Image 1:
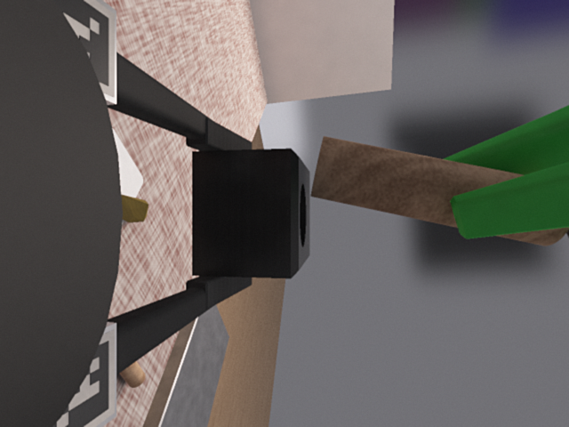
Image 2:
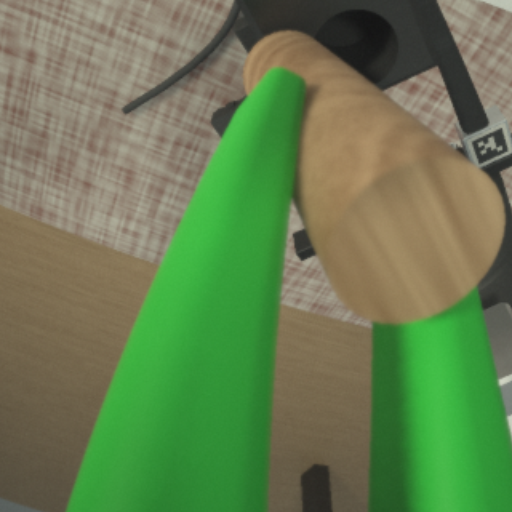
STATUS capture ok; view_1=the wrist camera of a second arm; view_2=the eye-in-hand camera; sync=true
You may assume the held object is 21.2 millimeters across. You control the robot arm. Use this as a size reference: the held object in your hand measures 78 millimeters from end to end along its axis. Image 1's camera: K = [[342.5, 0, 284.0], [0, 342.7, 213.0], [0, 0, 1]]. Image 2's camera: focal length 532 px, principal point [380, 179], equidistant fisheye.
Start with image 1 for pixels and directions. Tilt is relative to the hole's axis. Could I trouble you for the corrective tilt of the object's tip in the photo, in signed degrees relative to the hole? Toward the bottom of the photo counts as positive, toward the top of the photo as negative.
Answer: +12°
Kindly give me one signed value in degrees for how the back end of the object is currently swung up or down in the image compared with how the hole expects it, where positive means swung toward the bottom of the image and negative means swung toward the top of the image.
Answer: +12°
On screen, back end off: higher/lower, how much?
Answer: Lower, 12°
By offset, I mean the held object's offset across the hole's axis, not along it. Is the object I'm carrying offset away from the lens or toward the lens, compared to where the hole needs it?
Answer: It's offset away from the lens.
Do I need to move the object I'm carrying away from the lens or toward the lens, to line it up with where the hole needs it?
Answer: I need to move it toward the lens.
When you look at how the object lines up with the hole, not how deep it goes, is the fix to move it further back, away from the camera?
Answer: No
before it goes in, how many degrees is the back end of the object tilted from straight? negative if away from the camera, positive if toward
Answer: -3°
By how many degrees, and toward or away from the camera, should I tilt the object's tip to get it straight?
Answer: 3 degrees, away from the camera.
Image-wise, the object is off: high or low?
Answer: High
